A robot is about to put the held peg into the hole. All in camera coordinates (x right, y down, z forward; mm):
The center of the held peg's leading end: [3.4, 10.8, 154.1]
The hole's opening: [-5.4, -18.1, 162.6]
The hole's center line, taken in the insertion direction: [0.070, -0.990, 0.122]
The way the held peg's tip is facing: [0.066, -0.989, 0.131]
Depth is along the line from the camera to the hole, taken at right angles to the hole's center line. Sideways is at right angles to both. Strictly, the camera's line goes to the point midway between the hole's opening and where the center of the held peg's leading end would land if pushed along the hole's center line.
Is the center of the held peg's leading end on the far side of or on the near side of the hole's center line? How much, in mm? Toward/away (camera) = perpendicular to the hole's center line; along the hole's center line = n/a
Near side, 5 mm

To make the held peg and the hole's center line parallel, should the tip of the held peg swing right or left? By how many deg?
0°

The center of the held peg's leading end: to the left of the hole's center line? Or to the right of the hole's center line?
Right
